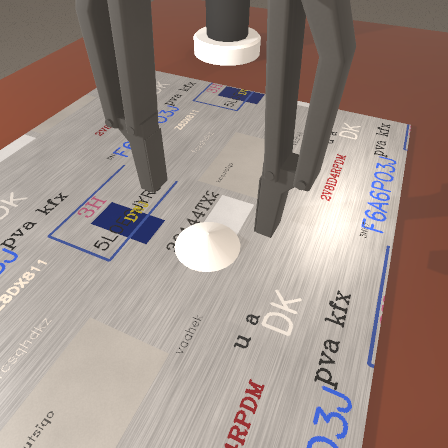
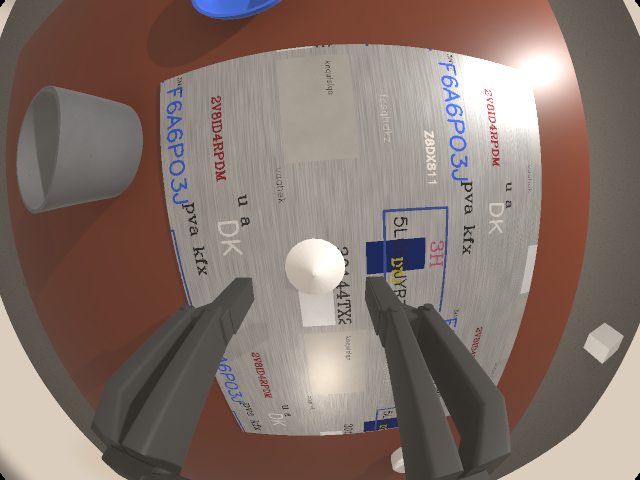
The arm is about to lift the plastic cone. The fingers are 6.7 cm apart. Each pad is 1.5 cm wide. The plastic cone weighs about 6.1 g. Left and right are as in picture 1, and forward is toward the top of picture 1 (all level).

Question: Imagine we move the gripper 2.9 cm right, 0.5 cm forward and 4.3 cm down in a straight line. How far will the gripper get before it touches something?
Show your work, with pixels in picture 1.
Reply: Path of the gripper's tip: (207, 203) to (250, 244)
Height above the table: 4.2 cm to -0.2 cm
After 4.5 cm, a finger hits the plastic cone at (197, 228).
Answer: About 4.5 cm
